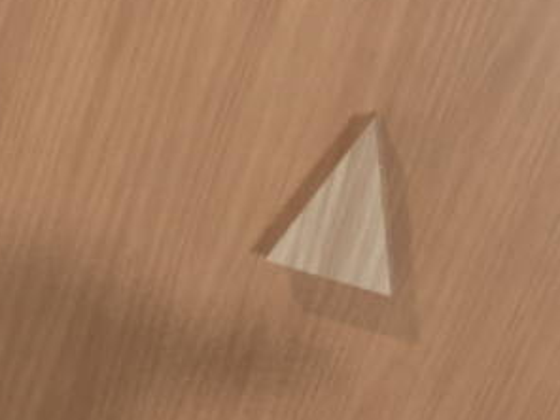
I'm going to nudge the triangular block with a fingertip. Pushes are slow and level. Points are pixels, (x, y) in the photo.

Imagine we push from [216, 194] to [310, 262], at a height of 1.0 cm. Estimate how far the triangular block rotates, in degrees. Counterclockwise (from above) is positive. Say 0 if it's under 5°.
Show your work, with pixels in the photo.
In the photo, it goes mostly right.
The center of mass is at [346, 219].
The push's line passes below the center of mass.
Pushing right, below the center of mass, turns it counterclockwise.
Answer: 39
